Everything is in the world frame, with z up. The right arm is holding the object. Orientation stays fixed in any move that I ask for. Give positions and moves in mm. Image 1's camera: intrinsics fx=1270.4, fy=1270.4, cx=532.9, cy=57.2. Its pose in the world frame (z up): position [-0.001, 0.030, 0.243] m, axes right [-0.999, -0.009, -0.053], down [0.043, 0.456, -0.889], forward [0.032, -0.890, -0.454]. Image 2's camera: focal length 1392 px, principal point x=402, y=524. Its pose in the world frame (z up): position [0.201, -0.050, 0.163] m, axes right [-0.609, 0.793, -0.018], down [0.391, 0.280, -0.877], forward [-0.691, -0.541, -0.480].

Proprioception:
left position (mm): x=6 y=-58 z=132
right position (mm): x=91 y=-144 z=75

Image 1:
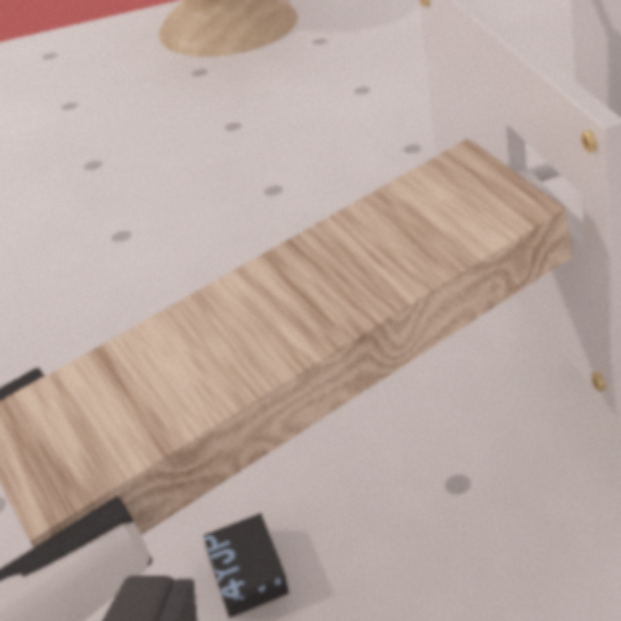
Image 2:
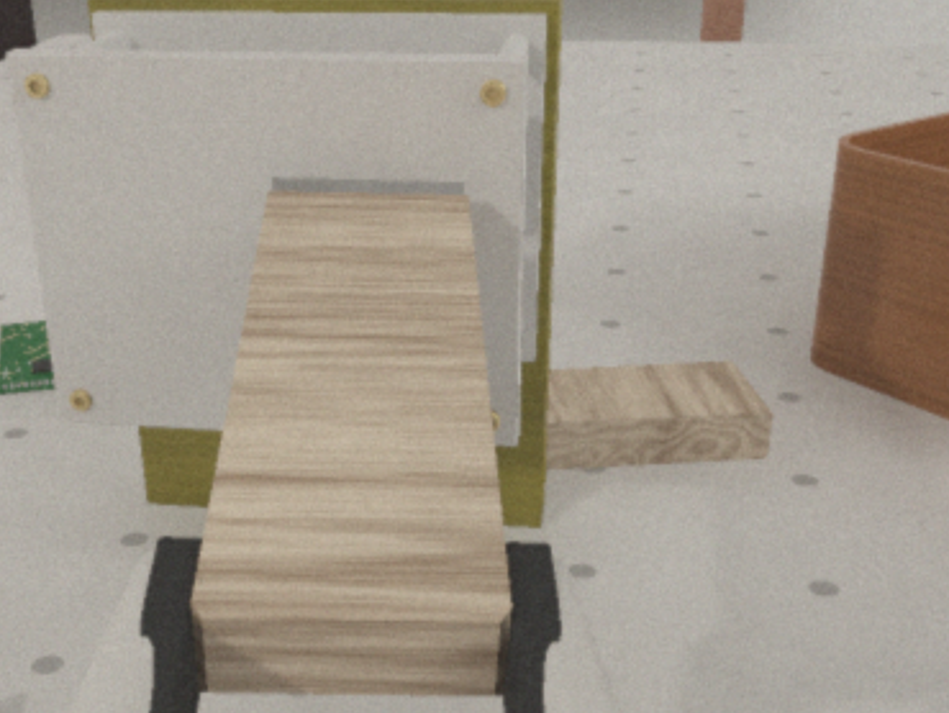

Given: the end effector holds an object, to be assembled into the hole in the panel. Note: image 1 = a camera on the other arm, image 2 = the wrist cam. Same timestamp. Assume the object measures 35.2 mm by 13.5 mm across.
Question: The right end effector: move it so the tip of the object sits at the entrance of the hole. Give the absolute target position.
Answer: x=86 y=-148 z=75
